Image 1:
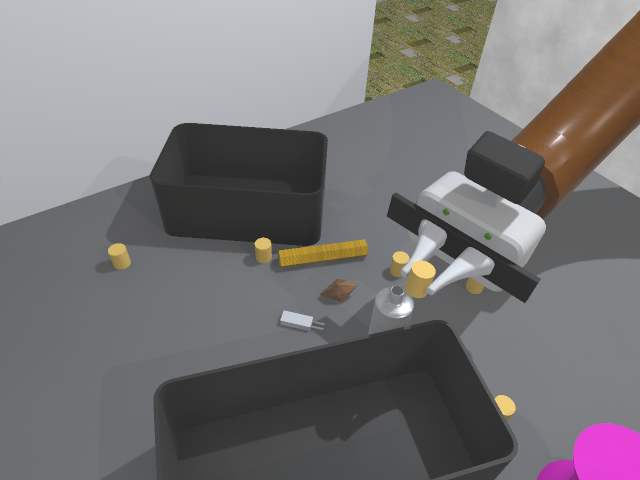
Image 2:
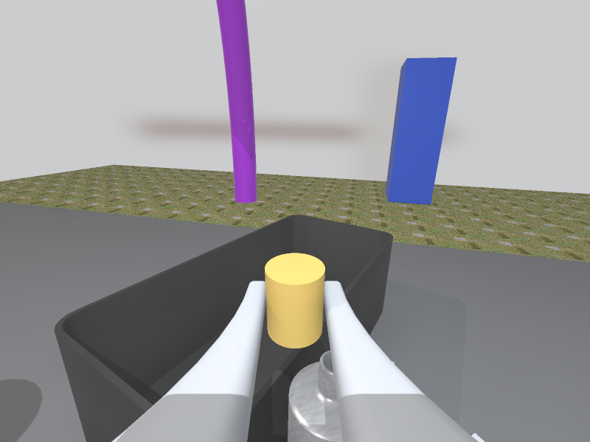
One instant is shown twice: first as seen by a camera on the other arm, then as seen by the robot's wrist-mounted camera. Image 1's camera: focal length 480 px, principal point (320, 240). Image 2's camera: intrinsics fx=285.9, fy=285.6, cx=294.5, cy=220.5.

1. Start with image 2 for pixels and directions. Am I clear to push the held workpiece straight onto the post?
No. Tilt the held workpiece's upper end 4 degrees farther from the camera, pivoting on its lower end. Shift the held workpiece 12.8 mm right and 1.9 mm farther from the camera. Then push it straight on.
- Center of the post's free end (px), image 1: (397, 290)
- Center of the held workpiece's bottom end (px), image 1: (416, 289)
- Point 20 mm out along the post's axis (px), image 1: (402, 272)
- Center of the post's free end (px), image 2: (336, 361)
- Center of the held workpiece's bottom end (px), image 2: (294, 327)
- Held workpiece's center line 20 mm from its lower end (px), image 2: (294, 268)
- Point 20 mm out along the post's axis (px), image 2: (341, 305)
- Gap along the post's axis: 12.5 mm
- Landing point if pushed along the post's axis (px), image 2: (293, 361)
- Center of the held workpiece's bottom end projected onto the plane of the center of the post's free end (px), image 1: (412, 300)
